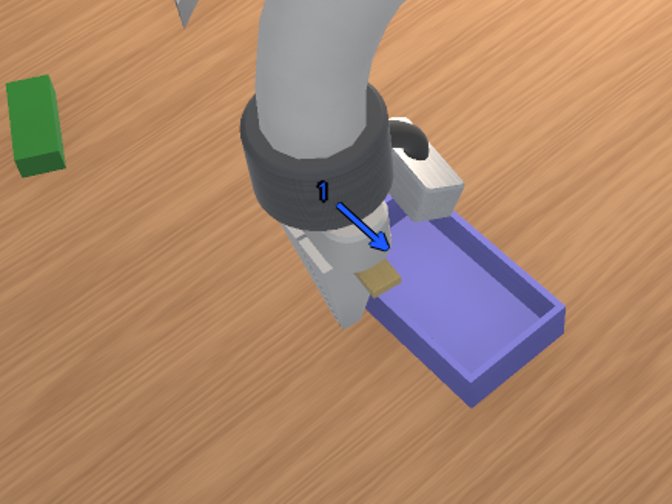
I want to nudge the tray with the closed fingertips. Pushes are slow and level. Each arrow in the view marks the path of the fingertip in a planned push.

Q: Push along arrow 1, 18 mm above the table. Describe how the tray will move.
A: It slides along with almost no turn.
